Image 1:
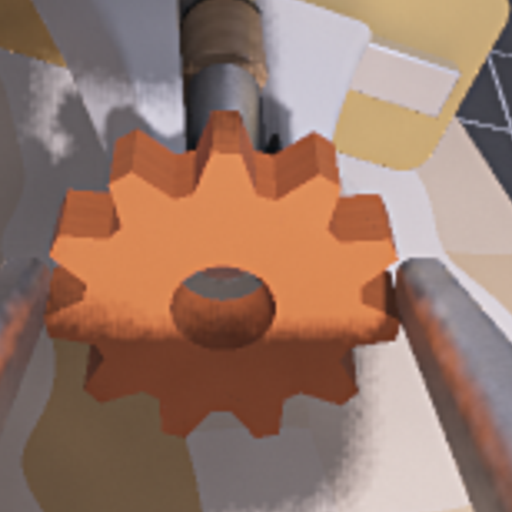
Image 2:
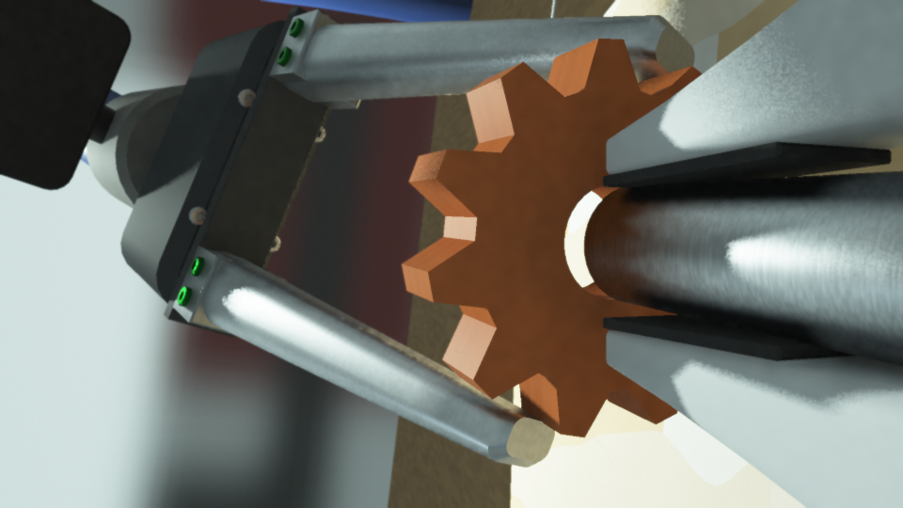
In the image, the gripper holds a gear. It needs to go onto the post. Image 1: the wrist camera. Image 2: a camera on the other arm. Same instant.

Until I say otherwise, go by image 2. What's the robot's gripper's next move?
It's lined up and straight, so slide it straight on.
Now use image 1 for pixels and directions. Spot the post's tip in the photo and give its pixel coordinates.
[223, 252]
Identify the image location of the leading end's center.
[223, 260]
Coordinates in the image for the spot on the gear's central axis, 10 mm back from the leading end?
[223, 306]
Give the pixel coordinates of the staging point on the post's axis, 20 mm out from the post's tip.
[223, 347]
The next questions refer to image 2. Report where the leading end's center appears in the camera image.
[616, 241]
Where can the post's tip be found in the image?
[625, 243]
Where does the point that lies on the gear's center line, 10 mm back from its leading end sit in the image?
[573, 238]
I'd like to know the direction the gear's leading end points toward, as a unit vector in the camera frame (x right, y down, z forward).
[0.33, 0.07, -0.94]
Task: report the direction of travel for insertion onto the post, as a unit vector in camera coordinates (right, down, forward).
[0.33, 0.07, -0.94]
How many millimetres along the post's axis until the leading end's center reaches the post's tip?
1.8 mm
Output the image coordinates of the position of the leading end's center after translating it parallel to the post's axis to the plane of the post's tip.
[625, 242]
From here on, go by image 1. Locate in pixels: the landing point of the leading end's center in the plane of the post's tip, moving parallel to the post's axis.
[223, 252]
